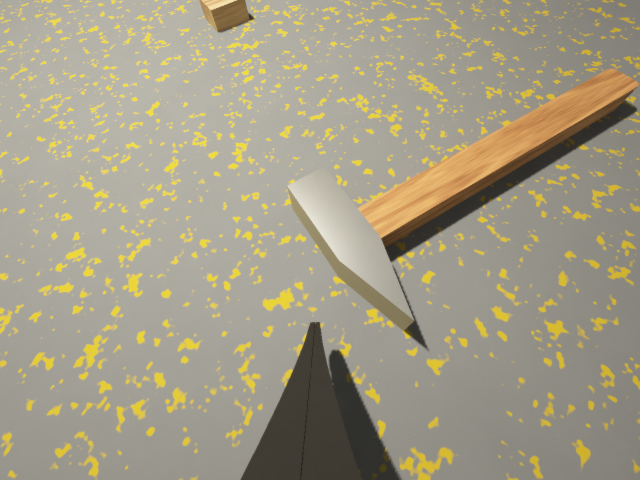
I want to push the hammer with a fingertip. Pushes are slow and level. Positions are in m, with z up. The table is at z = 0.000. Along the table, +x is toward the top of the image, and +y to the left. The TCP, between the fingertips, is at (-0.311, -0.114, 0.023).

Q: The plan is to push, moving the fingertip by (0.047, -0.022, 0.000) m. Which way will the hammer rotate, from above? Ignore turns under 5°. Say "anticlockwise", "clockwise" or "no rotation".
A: no rotation

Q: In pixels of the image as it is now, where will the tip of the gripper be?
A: (354, 245)

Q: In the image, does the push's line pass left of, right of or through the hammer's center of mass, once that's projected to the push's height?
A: Through it
